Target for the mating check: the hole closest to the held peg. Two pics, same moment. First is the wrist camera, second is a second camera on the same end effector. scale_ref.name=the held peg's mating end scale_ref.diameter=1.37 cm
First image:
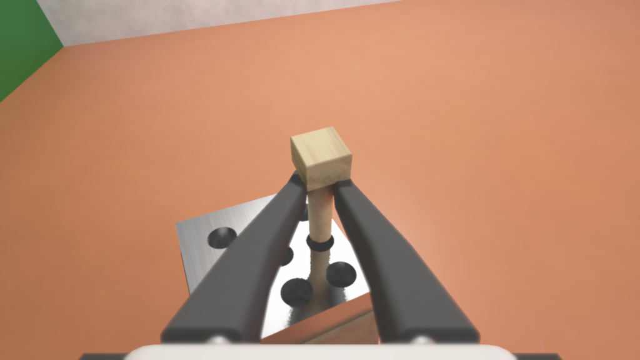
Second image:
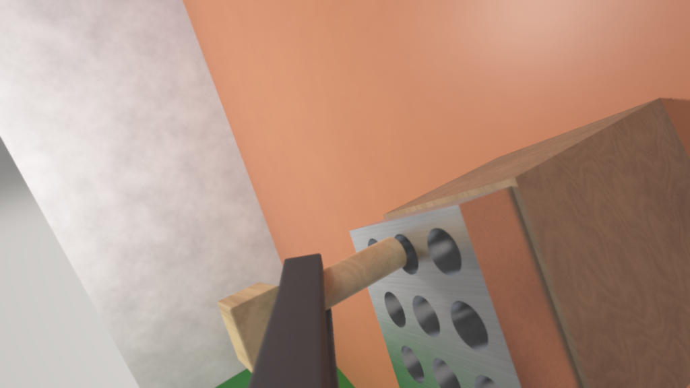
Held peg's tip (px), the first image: (320, 232)
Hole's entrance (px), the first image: (320, 240)
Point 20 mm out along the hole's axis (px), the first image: (321, 216)
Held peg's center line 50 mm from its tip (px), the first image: (320, 175)
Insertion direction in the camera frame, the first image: [-0.03, 0.78, 0.63]
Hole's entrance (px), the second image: (405, 254)
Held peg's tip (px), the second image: (395, 252)
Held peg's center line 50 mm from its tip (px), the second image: (289, 307)
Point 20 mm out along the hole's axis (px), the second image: (363, 270)
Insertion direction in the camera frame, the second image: [0.88, -0.25, 0.40]
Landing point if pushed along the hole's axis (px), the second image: (399, 250)
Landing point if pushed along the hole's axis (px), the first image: (320, 235)
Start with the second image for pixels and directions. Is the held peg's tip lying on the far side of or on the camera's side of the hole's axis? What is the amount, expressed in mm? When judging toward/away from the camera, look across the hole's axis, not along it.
Far side, 3.4 mm
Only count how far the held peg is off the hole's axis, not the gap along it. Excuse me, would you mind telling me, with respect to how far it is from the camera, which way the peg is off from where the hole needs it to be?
Too far from the camera
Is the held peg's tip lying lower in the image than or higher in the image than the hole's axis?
Higher
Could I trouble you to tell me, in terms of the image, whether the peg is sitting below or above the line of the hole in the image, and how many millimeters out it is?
Above, 2.3 mm
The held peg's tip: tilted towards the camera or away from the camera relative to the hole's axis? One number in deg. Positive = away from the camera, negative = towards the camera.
6
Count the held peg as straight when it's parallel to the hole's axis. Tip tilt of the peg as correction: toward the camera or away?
As correction, the tip should be tilted 6° toward the camera.
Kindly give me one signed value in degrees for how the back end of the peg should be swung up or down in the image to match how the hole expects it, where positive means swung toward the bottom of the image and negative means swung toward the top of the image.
-6°
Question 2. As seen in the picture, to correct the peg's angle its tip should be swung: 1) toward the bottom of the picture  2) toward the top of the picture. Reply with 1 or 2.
1
